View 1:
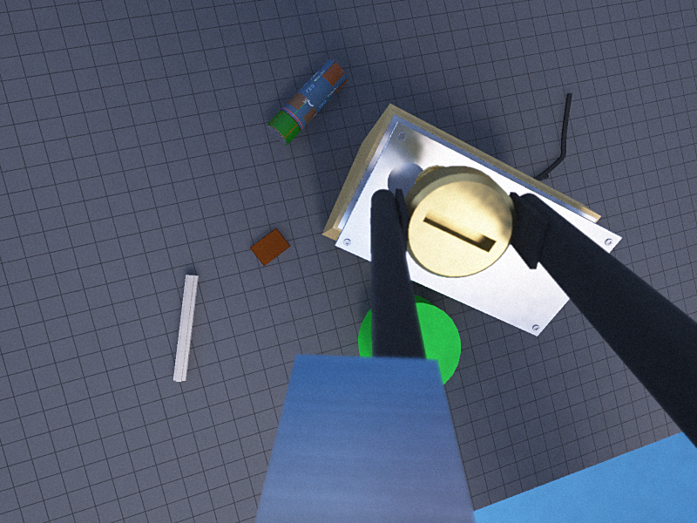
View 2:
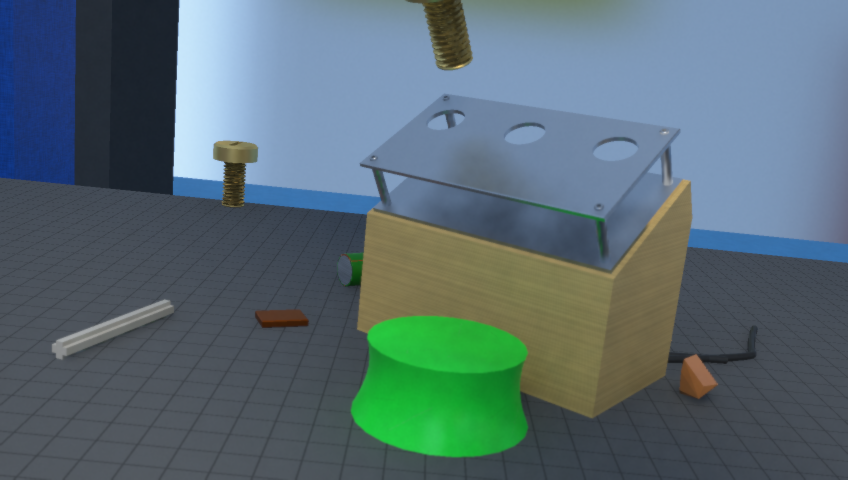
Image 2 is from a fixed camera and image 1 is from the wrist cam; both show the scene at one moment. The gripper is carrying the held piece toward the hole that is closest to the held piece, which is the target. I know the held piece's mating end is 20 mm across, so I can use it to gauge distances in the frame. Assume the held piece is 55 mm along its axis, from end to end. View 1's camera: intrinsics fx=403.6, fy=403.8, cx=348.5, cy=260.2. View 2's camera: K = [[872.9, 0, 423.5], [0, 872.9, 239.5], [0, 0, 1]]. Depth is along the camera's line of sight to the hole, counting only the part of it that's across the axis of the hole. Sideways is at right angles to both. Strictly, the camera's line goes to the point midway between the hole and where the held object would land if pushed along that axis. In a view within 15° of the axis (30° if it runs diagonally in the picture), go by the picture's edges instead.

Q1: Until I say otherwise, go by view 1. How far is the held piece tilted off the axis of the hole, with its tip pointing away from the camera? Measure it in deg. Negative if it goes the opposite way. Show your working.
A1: If it were straight, the held piece would be seen about 18° from end-on
It's seen about 18° from end-on
Its tail end leans 18 - 18 = 0°
Answer: 0
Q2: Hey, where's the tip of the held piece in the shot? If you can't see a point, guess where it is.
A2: (435, 186)
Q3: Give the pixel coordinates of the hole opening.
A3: (407, 182)
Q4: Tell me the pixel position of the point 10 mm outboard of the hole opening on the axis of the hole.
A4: (408, 187)
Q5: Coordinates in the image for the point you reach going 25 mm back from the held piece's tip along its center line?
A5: (444, 203)
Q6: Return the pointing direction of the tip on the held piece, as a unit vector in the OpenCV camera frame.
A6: [0.04, -0.44, 0.90]
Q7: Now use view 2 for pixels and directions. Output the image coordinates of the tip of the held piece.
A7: (454, 62)
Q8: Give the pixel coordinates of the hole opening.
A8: (445, 119)
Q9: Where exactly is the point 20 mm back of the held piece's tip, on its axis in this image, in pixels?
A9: (447, 26)
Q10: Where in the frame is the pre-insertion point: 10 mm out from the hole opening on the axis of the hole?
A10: (441, 103)
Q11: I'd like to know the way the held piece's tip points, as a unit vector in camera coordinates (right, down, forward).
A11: [0.21, 0.79, 0.57]
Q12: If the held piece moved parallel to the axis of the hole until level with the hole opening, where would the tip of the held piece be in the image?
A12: (465, 111)
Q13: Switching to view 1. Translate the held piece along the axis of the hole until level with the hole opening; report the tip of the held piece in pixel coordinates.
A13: (426, 170)
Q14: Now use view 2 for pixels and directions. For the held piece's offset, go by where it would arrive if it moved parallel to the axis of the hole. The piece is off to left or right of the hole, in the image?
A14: Right
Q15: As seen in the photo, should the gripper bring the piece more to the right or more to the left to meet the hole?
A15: It should bring it more to the left.
